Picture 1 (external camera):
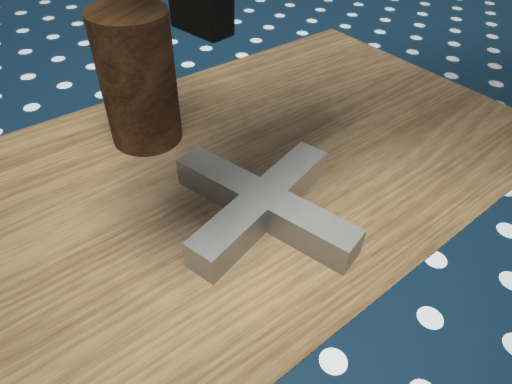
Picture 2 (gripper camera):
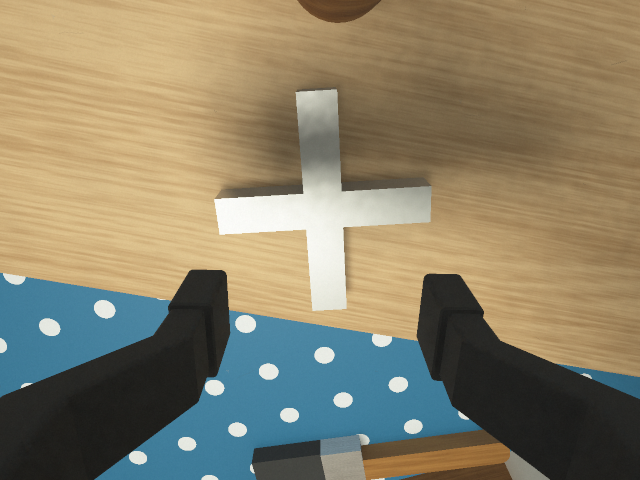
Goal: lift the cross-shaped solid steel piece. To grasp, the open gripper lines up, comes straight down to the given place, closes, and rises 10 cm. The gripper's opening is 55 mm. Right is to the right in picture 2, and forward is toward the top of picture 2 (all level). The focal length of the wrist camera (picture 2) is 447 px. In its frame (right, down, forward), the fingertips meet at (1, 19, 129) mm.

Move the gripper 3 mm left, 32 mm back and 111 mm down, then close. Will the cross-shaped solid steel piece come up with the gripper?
Yes

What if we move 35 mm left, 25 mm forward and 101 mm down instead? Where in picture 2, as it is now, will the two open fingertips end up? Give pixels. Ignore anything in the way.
(189, 150) and (304, 153)

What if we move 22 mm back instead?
(234, 367) and (413, 369)

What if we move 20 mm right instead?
(297, 303) and (487, 306)

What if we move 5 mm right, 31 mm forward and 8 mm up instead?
(233, 210) and (457, 214)

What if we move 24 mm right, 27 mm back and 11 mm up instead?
(311, 405) and (500, 407)

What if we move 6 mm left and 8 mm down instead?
(213, 289) and (393, 292)

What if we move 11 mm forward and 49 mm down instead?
(249, 212) and (394, 215)
